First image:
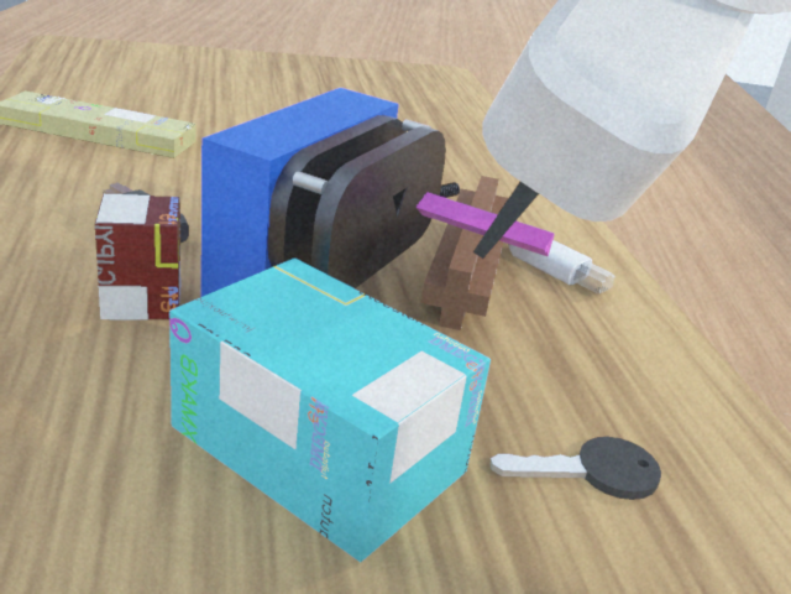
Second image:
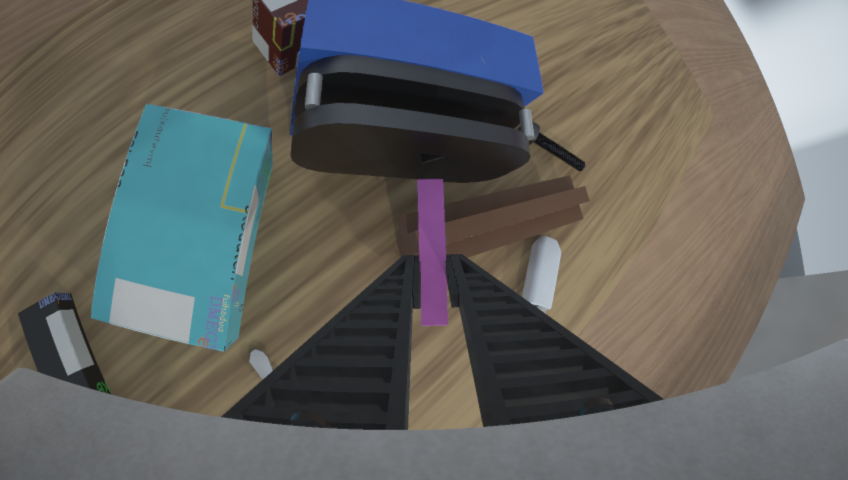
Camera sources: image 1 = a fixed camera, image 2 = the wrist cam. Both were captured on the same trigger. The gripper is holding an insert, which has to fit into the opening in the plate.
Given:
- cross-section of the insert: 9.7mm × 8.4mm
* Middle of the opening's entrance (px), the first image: (399, 200)
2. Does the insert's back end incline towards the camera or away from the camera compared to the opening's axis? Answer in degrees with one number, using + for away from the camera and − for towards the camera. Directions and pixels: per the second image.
0
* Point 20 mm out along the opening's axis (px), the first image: (443, 214)
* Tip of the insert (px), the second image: (430, 180)
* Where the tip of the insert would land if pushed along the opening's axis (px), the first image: (399, 197)
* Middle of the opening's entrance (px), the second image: (428, 158)
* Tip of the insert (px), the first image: (421, 204)
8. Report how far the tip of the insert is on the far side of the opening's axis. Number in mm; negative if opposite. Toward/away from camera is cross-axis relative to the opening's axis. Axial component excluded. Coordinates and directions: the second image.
-0.8
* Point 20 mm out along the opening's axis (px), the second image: (429, 207)
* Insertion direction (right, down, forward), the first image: [-0.87, -0.33, 0.36]
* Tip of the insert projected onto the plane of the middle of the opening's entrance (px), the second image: (429, 157)
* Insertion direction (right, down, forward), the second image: [-0.03, -0.99, 0.14]
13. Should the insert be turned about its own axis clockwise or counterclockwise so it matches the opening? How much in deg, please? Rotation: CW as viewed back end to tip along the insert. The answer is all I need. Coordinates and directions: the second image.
Clockwise, 21 deg
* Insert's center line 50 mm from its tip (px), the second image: (434, 312)
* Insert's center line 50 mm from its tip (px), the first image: (538, 243)
